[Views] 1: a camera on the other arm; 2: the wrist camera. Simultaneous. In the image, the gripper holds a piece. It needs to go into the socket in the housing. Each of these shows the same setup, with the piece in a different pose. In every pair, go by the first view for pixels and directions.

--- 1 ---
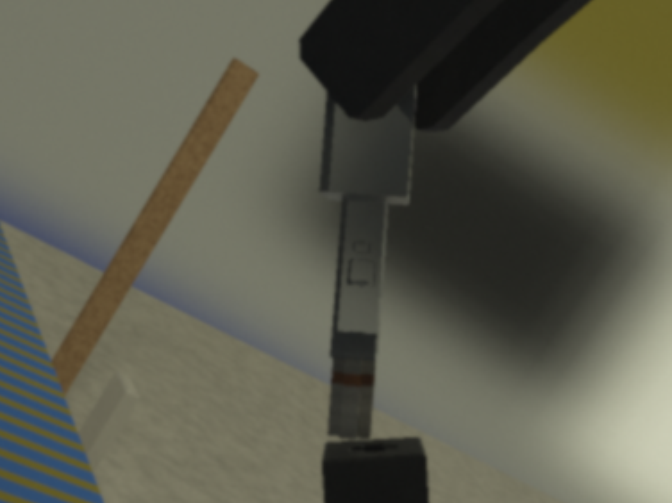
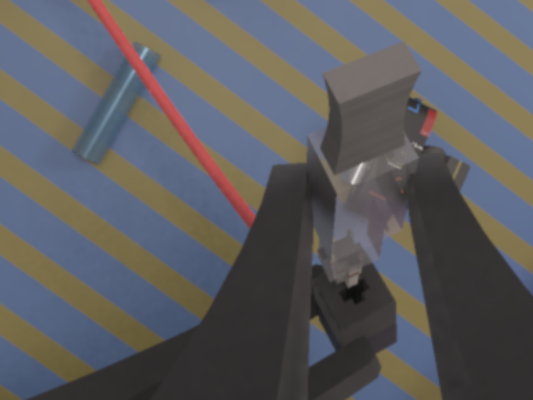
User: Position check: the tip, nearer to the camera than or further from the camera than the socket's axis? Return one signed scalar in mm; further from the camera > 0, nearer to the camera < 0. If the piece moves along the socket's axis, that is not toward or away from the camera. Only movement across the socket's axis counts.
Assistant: 0.2
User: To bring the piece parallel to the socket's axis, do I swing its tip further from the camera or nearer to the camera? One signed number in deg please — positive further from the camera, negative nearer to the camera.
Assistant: 2

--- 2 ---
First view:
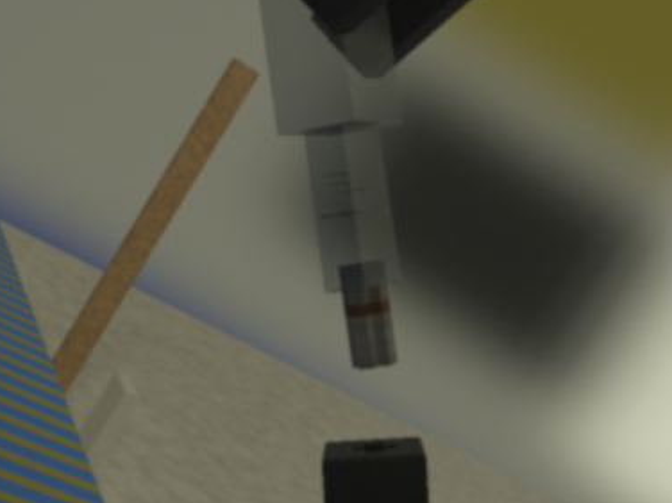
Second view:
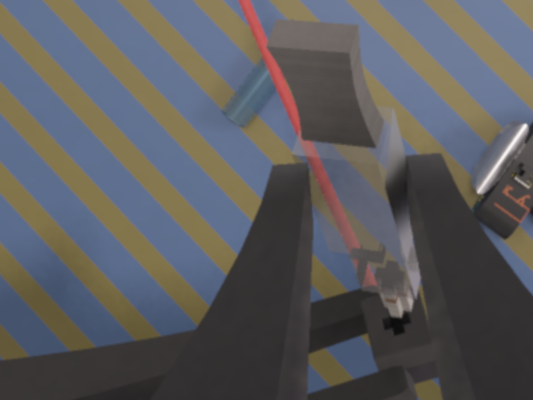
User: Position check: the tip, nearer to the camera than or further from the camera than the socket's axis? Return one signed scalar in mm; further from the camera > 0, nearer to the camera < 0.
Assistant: 1.6
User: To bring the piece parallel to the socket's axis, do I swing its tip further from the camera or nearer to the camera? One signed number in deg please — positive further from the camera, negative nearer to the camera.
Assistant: -1

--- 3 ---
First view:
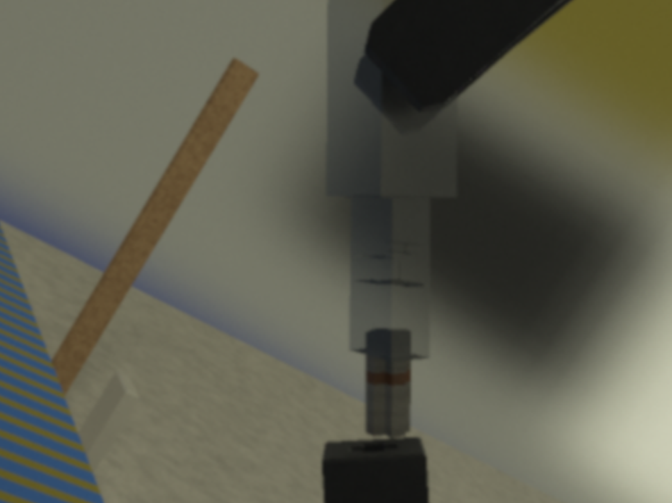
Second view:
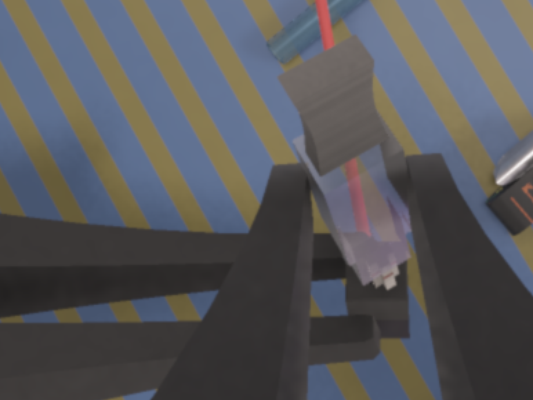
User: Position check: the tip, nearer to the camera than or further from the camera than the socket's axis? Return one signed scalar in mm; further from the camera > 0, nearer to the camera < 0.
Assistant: 1.8
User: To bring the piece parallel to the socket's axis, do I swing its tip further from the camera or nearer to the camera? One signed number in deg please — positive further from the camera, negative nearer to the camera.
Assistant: -3

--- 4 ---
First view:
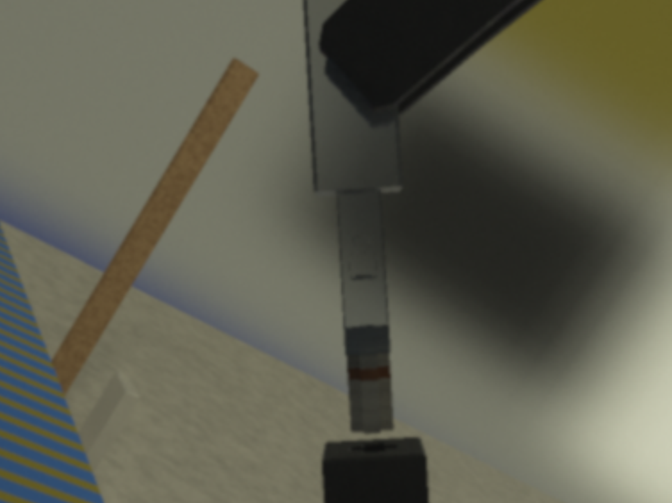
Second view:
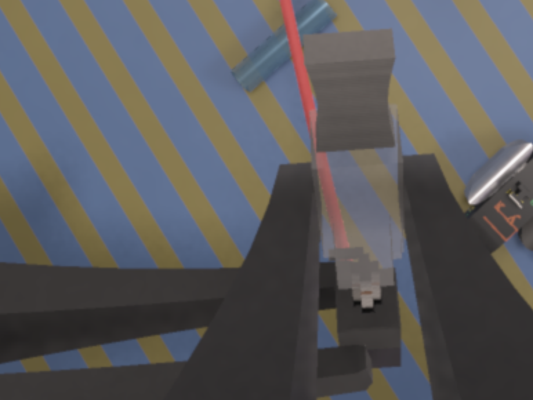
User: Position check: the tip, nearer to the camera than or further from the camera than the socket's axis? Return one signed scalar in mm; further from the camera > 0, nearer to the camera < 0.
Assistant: 0.0
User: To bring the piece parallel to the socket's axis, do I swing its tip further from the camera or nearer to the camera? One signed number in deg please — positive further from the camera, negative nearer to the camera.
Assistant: 0

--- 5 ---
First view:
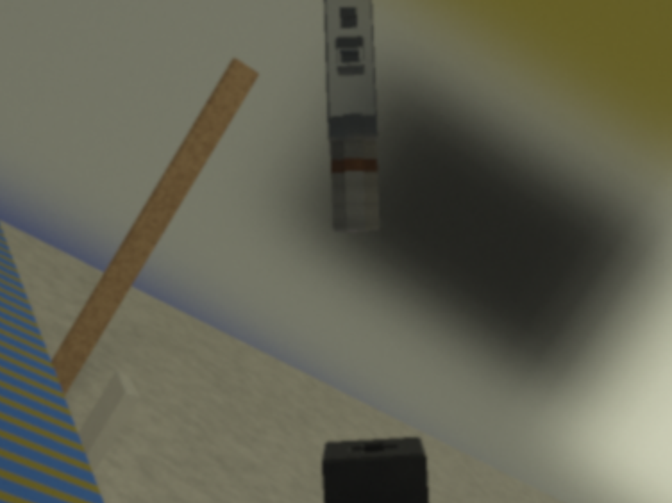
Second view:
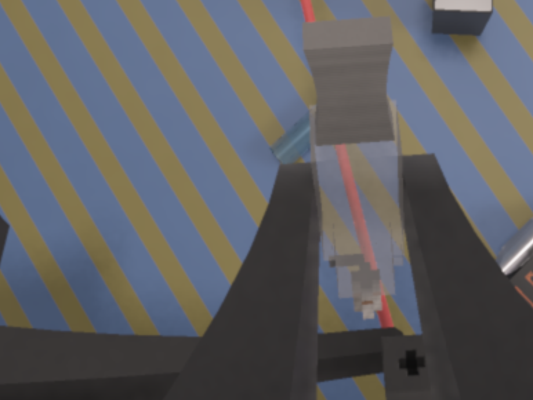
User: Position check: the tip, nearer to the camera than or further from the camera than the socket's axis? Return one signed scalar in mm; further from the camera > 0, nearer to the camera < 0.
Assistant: -8.3
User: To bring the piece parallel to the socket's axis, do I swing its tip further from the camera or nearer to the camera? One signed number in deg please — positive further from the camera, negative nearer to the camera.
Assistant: 1

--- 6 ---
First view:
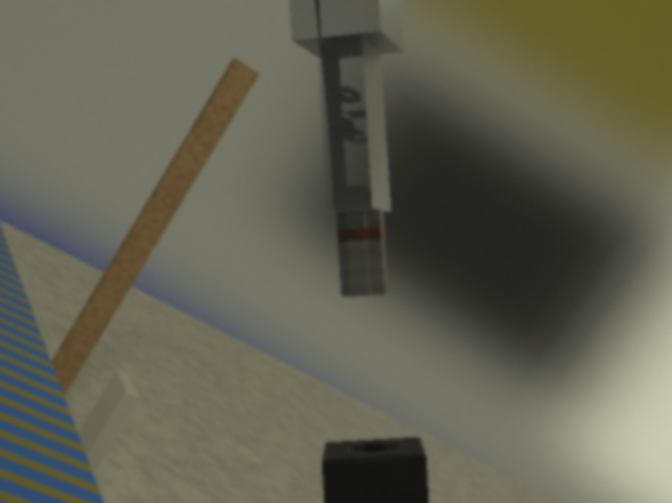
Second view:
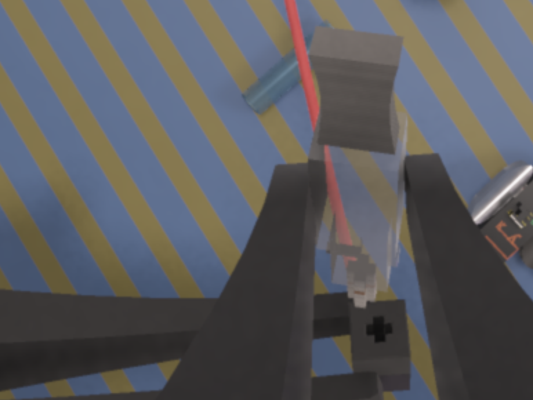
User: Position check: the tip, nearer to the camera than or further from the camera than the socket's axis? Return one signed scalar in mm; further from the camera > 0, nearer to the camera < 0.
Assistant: -3.1
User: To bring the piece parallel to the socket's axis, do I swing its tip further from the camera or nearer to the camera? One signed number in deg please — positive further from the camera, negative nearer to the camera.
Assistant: 1
